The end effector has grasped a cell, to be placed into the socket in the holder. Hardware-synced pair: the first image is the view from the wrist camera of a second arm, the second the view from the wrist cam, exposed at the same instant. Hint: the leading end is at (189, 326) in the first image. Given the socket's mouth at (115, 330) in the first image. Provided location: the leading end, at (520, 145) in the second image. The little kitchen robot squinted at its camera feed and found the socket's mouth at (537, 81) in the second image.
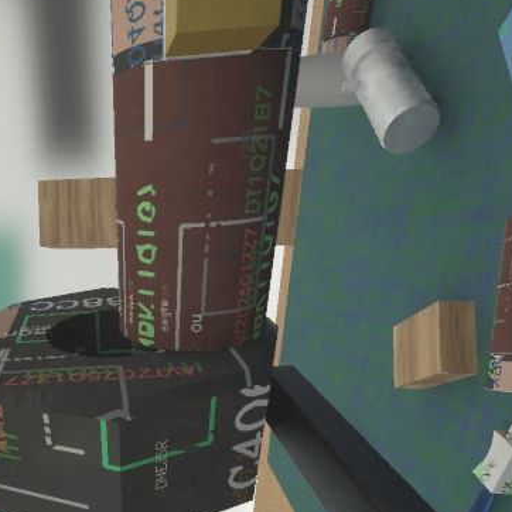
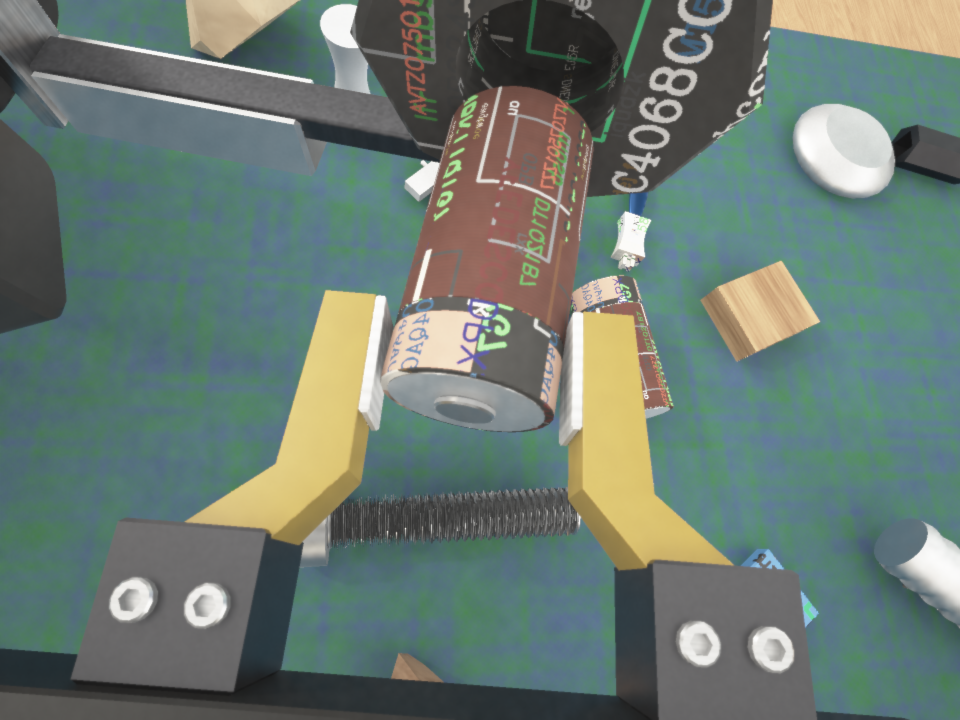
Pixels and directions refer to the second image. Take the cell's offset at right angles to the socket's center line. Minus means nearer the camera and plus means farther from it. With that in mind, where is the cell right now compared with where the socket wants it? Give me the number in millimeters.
+14 mm

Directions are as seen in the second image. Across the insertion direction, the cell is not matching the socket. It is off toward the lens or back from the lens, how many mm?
Back from the lens, 14 mm.

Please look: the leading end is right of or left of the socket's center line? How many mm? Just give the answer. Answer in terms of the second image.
Left, 1 mm

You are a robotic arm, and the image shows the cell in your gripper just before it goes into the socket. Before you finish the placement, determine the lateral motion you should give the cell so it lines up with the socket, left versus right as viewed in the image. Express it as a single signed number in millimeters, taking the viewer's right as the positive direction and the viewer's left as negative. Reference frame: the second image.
+1 mm

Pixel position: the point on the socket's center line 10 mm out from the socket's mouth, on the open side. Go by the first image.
(113, 277)

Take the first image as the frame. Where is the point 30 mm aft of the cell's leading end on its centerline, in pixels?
(198, 141)

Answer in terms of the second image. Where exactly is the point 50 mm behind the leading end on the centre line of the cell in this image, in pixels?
(465, 405)

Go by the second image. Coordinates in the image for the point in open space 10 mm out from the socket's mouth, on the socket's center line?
(527, 129)

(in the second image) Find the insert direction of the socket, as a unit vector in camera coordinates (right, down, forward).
[0.19, -0.91, 0.37]

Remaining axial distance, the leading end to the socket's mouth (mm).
0 mm

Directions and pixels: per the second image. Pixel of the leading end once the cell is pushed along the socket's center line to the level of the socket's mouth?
(520, 143)

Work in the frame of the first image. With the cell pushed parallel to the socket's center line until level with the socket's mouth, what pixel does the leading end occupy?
(189, 328)

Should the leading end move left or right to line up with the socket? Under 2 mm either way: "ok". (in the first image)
Left

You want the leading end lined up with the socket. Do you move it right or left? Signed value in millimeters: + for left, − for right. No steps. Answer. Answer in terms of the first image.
14
